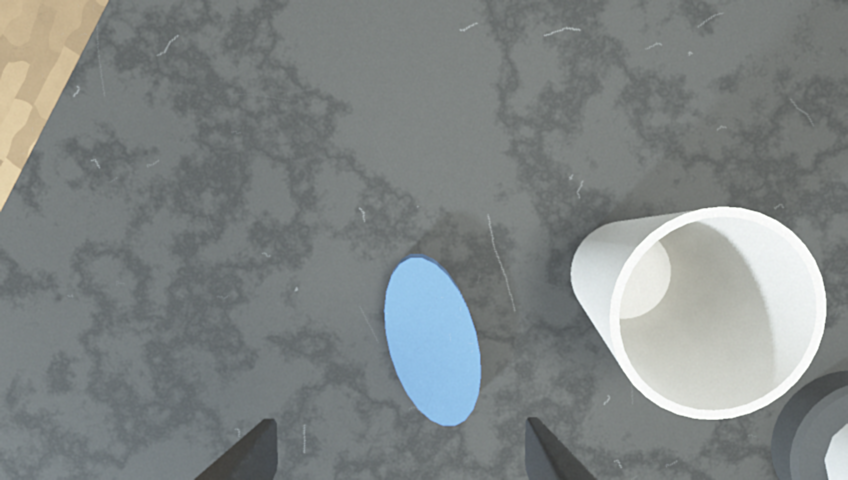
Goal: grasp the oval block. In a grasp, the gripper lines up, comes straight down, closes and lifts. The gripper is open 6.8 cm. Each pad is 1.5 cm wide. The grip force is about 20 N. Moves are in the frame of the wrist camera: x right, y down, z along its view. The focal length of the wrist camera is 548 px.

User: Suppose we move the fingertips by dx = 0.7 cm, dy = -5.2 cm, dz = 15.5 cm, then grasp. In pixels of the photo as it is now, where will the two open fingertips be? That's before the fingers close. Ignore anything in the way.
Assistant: (363, 247) and (485, 246)

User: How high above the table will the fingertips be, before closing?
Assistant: 1.0 cm

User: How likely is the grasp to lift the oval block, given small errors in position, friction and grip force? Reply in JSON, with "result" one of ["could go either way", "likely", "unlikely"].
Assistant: {"result": "unlikely"}
